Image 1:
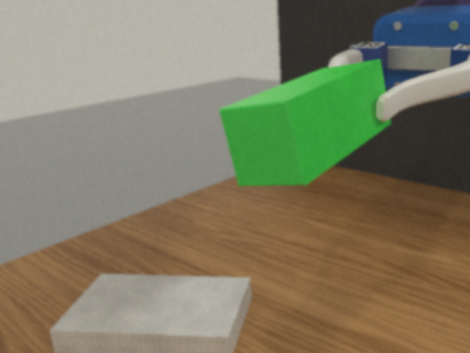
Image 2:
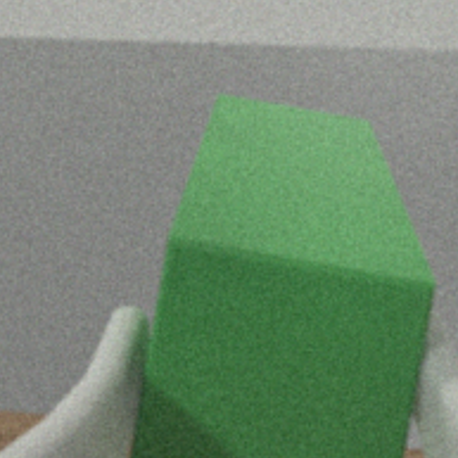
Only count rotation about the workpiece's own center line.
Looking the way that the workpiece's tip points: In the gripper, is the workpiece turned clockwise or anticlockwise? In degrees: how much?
Clockwise, 10°
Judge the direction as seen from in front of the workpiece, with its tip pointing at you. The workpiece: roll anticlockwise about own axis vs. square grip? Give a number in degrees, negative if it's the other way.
+10
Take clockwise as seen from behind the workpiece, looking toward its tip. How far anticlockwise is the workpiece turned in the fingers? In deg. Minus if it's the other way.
-10
